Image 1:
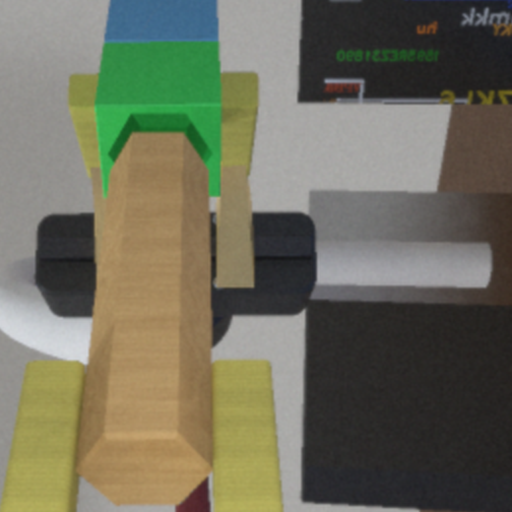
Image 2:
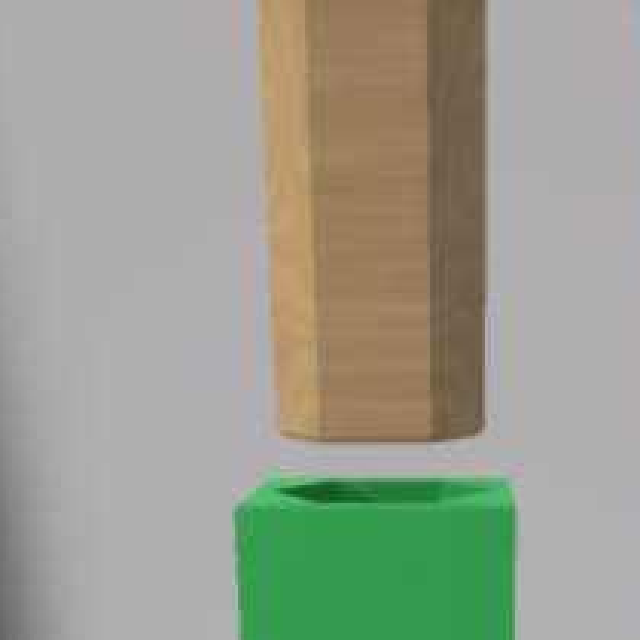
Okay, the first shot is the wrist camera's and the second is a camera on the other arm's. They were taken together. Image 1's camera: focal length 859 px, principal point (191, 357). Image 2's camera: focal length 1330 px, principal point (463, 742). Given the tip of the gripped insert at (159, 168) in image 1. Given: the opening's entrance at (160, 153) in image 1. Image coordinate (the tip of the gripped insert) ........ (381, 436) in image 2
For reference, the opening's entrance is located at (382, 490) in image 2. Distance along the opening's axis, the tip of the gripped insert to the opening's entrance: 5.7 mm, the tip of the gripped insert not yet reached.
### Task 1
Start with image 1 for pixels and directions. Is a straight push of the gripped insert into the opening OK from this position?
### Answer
Yes. It's lined up and straight, so guide it straight in.
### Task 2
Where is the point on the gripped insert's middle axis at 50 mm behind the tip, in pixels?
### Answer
(151, 322)
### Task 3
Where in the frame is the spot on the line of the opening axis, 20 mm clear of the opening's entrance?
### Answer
(157, 206)
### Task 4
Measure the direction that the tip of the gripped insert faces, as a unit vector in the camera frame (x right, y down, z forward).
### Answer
[0.00, -0.73, 0.69]
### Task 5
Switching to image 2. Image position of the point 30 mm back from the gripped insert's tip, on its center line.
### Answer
(374, 131)
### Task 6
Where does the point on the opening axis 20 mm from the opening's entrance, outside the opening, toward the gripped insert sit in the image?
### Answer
(378, 296)
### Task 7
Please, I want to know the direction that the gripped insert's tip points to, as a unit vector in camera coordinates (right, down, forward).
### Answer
[0.00, 0.95, 0.30]
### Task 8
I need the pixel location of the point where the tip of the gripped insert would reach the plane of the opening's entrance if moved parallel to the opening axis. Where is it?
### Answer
(382, 490)
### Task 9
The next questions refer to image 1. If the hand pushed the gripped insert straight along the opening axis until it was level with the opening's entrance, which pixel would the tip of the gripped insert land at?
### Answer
(160, 154)
